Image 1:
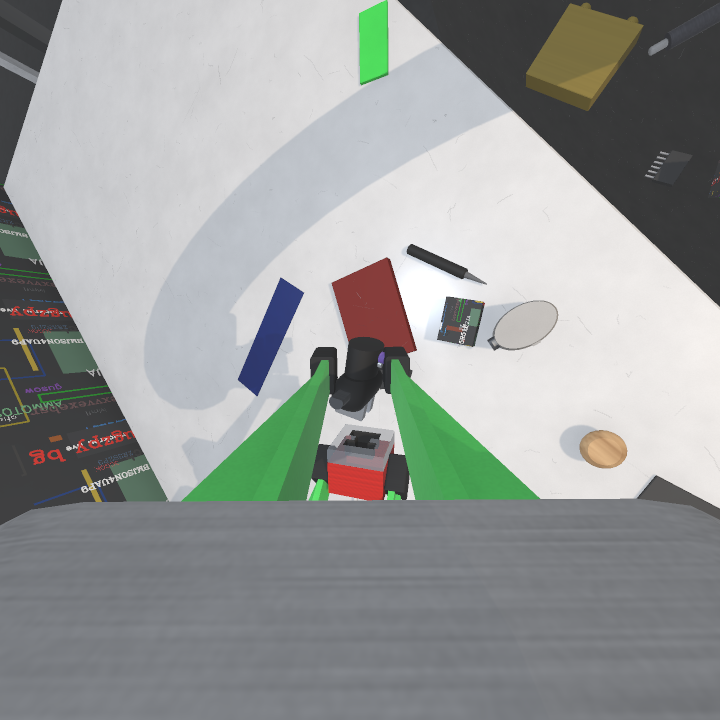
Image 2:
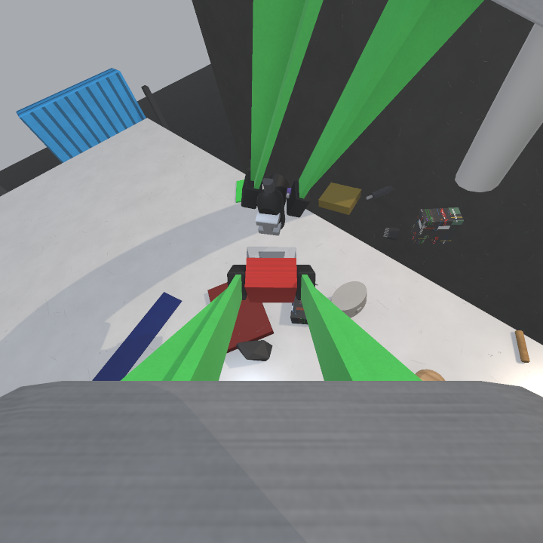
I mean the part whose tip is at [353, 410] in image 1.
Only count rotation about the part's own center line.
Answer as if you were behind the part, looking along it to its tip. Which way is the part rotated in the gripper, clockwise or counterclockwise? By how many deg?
clockwise, 23 deg
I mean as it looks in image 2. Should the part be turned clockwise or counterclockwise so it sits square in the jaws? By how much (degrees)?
clockwise, 23 deg
